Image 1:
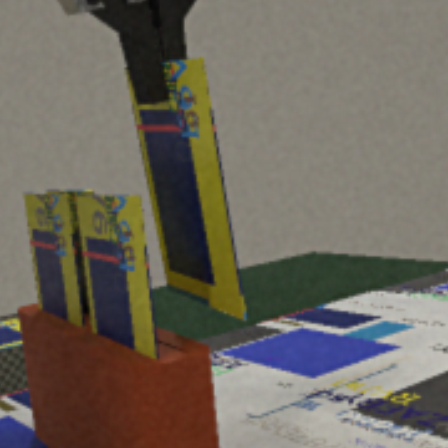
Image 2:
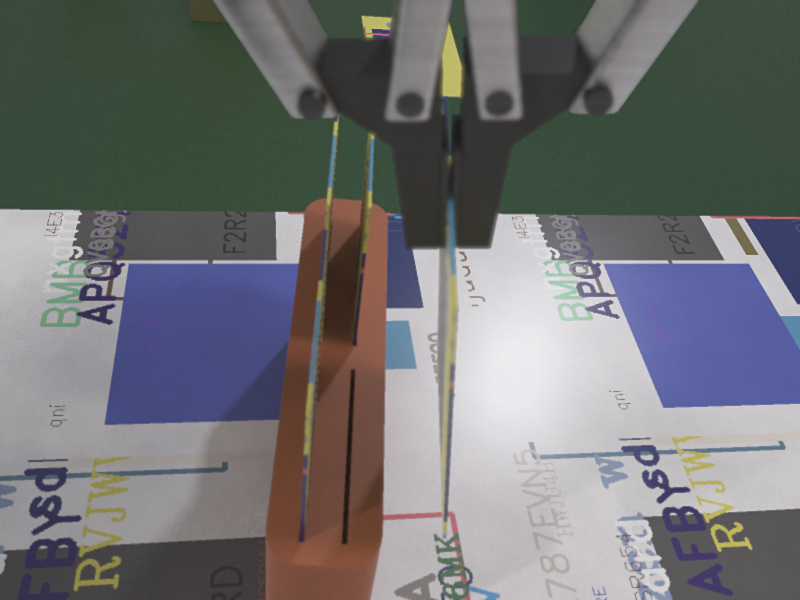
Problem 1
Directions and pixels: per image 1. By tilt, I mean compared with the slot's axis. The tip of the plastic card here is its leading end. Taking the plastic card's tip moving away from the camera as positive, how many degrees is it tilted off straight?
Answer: 8°
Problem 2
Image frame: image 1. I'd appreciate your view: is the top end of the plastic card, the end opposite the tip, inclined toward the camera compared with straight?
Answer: Yes
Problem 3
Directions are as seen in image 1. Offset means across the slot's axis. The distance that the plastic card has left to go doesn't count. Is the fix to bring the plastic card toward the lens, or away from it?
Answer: Toward the lens, 10 mm.
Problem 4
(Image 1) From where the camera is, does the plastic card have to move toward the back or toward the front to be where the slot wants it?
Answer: front
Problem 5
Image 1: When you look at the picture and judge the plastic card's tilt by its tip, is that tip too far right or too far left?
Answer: The tip is too far right.
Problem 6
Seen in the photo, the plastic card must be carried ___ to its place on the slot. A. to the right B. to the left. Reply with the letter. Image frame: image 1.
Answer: B
